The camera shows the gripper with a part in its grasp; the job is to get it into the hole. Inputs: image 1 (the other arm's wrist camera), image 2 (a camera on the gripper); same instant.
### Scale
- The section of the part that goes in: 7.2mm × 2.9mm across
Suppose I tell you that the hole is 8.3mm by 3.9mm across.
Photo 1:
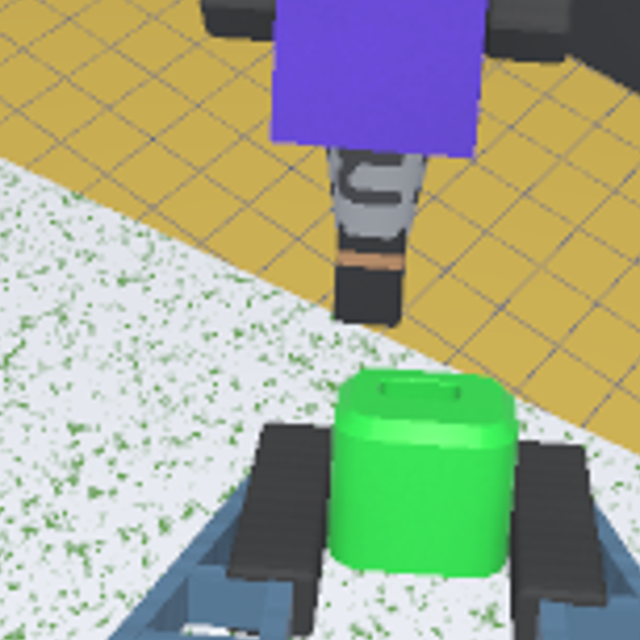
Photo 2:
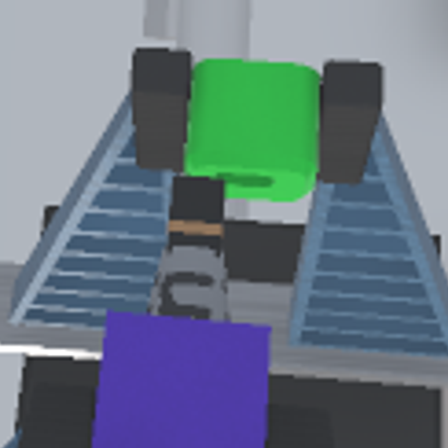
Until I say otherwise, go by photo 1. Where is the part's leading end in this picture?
(367, 319)
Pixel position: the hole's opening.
(419, 389)
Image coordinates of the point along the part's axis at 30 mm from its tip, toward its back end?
(383, 48)
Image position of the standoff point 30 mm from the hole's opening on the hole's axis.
(439, 109)
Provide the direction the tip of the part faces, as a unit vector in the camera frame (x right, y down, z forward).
[-0.06, 0.97, 0.25]
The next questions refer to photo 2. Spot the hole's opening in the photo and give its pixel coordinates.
(243, 180)
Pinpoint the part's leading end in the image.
(199, 180)
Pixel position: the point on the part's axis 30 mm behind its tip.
(181, 402)
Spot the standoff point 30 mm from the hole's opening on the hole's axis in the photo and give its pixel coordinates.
(229, 392)
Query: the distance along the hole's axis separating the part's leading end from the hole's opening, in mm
3.8 mm
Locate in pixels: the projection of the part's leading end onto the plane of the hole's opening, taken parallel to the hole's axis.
(201, 154)
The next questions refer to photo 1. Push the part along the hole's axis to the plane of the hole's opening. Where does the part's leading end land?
(365, 352)
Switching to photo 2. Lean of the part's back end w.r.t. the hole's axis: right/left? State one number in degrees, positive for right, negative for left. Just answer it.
0
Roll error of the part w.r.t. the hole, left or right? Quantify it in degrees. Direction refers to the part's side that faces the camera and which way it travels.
Hard to tell from this view: probably between 19° left and 10° right. A closer look or another angle would help.
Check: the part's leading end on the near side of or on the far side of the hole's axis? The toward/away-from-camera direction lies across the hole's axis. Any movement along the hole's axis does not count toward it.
Near side
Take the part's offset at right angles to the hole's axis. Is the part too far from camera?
No
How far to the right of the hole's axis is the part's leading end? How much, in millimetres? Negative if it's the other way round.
-6.0
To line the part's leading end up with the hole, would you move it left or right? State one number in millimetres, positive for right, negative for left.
6.0
